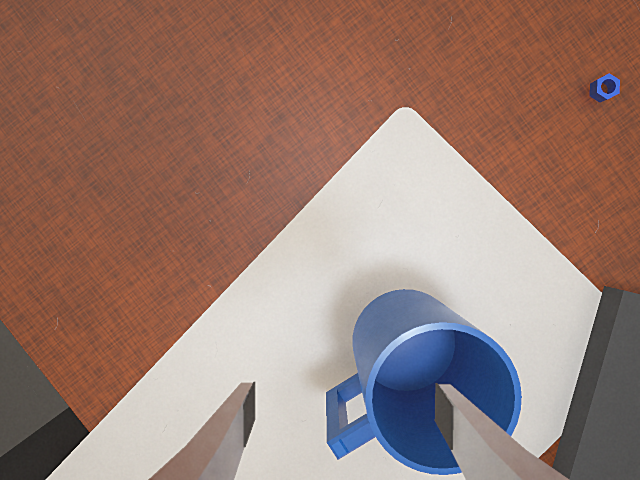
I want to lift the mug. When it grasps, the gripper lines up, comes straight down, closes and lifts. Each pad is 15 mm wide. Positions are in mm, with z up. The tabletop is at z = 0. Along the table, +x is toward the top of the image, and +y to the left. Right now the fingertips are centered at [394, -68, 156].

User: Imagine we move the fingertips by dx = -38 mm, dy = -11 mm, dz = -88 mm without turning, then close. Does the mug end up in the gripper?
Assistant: Yes

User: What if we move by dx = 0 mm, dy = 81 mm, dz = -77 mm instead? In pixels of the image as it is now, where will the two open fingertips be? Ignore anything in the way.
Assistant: [137, 339] and [255, 340]
